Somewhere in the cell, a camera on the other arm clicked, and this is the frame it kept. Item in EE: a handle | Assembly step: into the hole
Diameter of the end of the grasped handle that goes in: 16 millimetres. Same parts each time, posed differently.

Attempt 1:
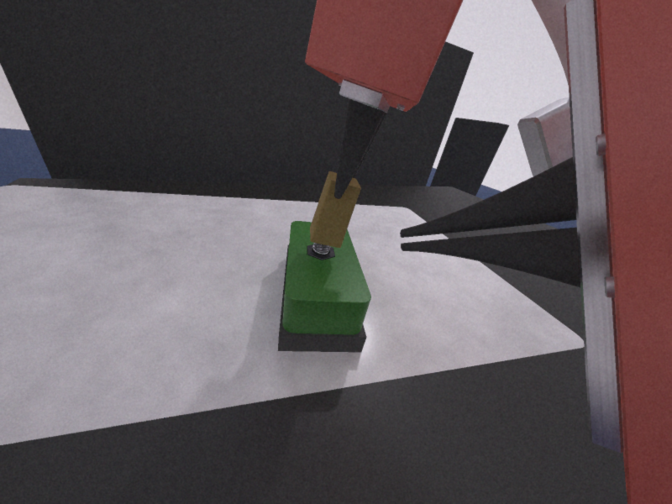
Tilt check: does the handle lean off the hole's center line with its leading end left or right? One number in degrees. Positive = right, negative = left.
-9

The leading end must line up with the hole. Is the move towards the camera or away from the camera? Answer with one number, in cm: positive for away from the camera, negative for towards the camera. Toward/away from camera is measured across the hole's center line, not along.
+0.28

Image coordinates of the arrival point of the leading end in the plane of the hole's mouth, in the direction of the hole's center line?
[320, 251]

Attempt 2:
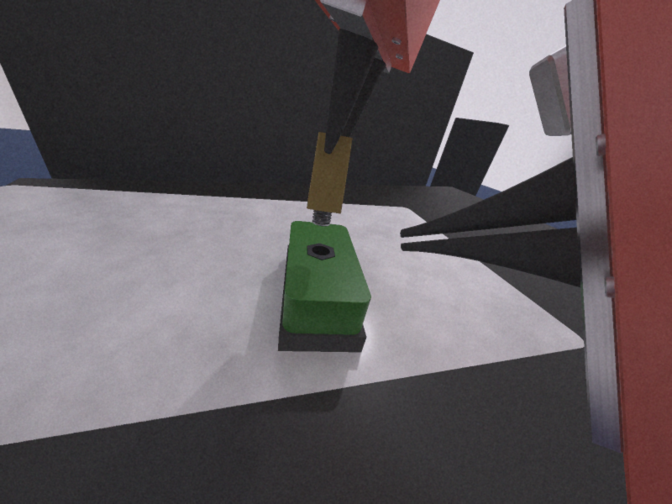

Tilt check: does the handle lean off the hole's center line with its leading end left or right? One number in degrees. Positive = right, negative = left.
-1

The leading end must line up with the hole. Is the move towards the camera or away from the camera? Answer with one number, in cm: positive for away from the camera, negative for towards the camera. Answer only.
+0.76

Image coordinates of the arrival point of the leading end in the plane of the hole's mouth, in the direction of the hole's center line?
[316, 254]
